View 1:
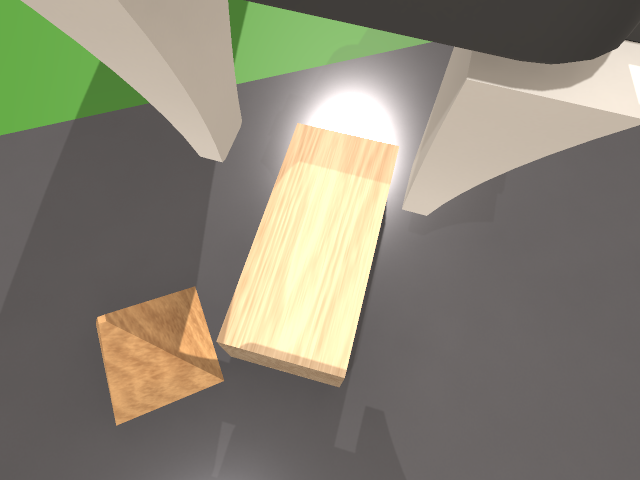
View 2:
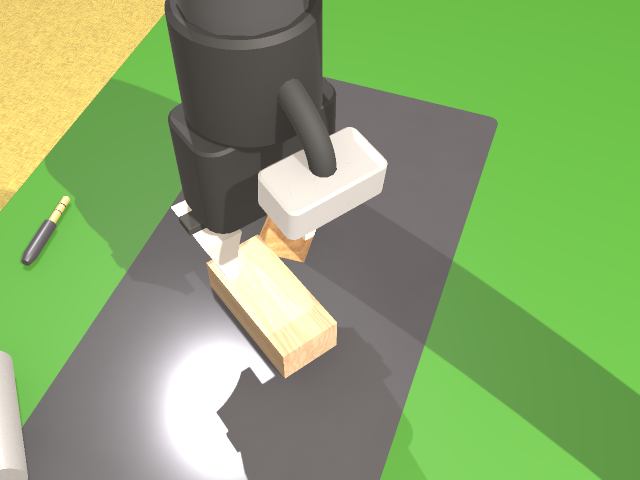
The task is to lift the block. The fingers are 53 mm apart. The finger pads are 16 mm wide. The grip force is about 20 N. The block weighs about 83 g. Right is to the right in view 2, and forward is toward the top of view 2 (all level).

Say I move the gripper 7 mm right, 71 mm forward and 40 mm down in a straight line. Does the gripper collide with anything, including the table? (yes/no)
no
